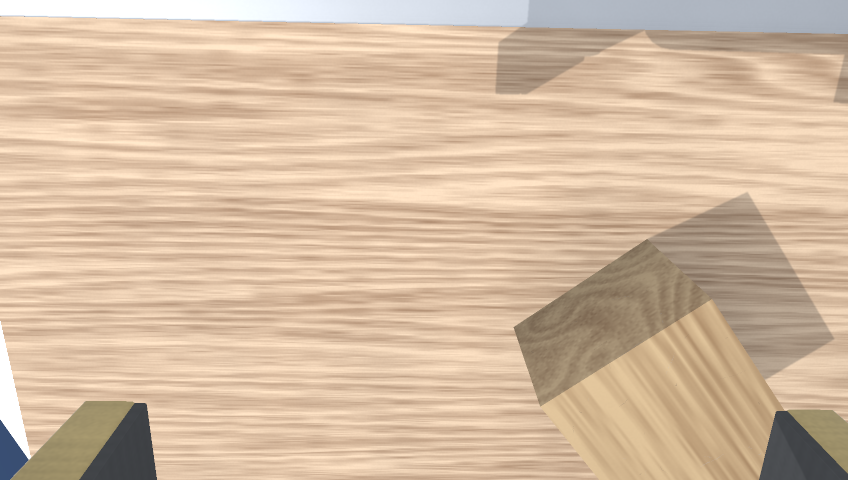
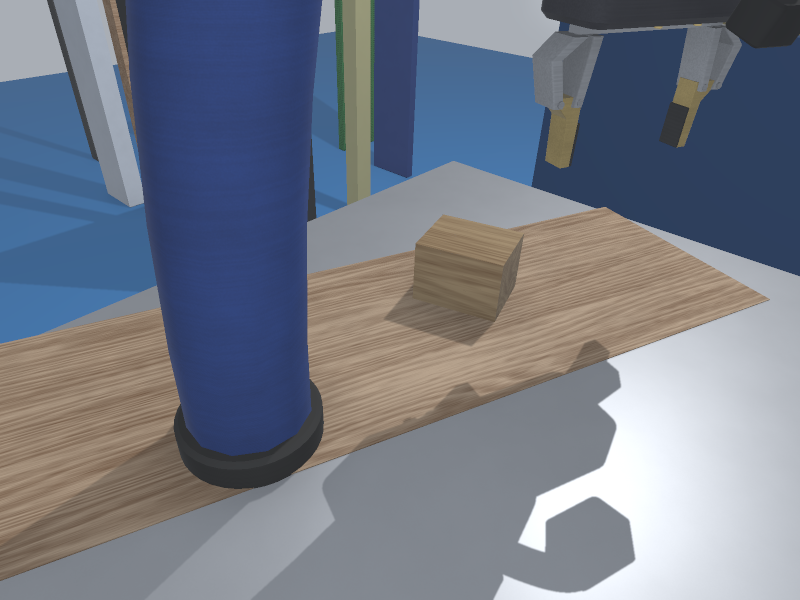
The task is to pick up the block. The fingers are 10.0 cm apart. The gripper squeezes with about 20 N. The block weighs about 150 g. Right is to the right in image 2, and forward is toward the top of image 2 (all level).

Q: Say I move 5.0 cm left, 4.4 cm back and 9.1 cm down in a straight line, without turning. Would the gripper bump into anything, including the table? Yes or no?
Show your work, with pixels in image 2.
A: Path of the gripper's tip: (617, 152) to (540, 288)
Height above the table: 13.6 cm to 4.5 cm
Nothing is in the way.
Answer: No
